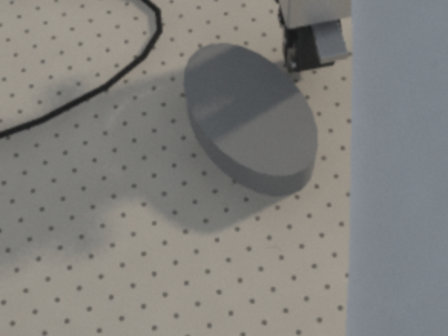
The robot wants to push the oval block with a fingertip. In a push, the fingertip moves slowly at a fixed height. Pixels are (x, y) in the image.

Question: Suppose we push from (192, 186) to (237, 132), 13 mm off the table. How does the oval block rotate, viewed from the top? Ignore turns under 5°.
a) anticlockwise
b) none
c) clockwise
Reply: b
